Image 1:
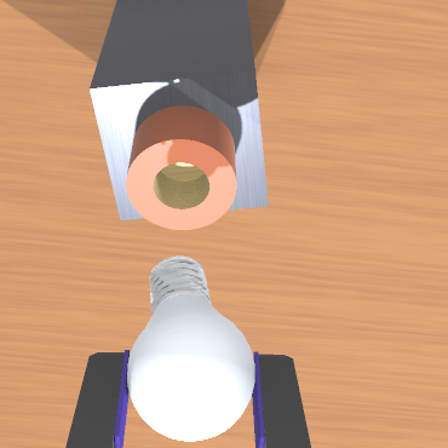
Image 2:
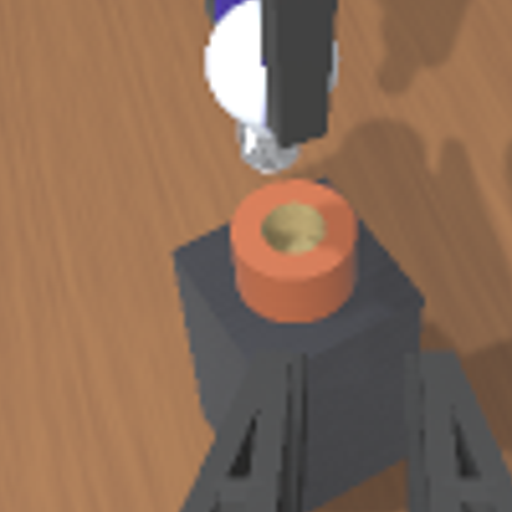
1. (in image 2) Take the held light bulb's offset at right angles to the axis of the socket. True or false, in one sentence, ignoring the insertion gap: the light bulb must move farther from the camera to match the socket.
True, it must move farther from the camera.
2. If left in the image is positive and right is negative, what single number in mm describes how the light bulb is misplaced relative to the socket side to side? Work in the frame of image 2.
+3.8 mm
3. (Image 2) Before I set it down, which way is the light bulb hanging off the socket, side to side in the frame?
Left
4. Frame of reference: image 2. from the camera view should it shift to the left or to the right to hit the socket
to the right
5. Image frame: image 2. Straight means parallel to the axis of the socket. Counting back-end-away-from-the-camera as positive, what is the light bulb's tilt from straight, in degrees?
-7 degrees
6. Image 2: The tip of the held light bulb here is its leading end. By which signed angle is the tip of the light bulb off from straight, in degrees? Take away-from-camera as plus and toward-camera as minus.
+7°
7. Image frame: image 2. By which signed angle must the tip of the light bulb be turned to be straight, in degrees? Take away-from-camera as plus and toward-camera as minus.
-7°
